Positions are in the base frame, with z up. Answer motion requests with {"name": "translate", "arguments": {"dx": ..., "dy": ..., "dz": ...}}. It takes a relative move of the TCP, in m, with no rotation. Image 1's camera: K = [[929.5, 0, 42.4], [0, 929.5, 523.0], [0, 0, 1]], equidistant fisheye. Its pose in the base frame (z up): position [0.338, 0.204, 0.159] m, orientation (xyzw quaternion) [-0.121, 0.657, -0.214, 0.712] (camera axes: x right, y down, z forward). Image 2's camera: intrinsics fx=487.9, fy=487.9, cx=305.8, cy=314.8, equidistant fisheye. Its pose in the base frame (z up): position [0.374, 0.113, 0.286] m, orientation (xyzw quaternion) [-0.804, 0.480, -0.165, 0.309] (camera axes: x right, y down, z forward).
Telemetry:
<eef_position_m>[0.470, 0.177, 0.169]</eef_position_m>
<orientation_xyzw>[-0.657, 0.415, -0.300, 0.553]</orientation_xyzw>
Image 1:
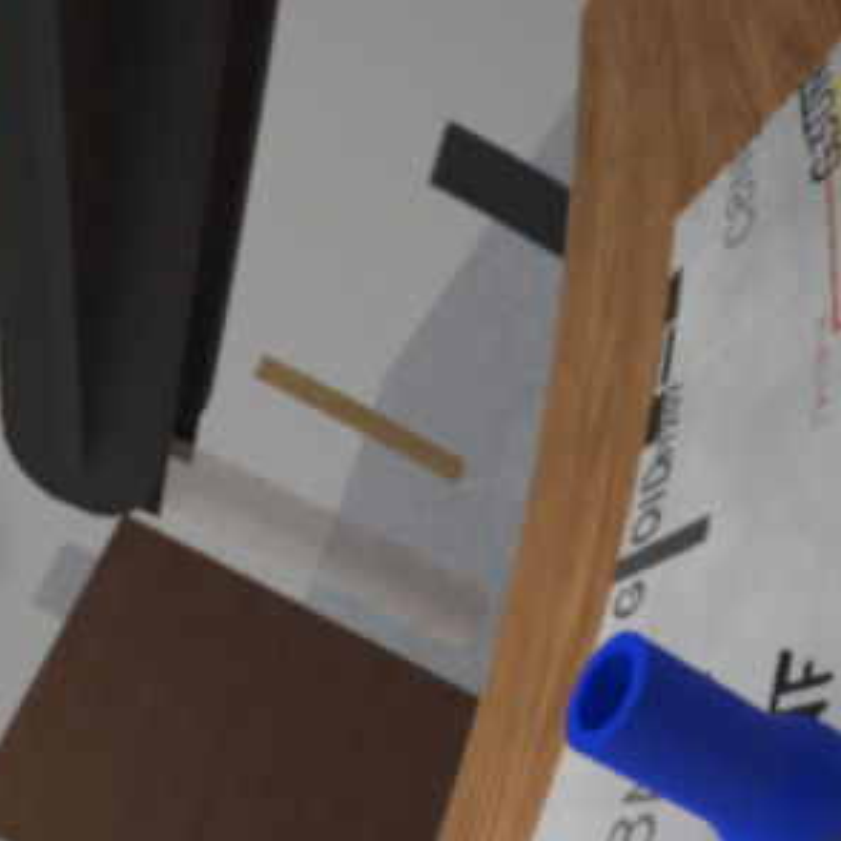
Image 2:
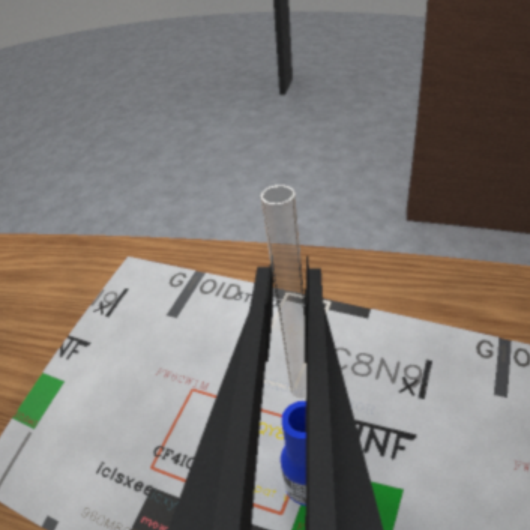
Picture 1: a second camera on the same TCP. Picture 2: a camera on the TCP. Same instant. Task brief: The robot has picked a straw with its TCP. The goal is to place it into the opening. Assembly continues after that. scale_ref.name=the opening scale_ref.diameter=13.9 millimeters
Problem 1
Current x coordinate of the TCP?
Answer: 0.470
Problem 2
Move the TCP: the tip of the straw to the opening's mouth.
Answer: {"name": "translate", "arguments": {"dx": -0.001, "dy": 0.000, "dz": -0.026}}
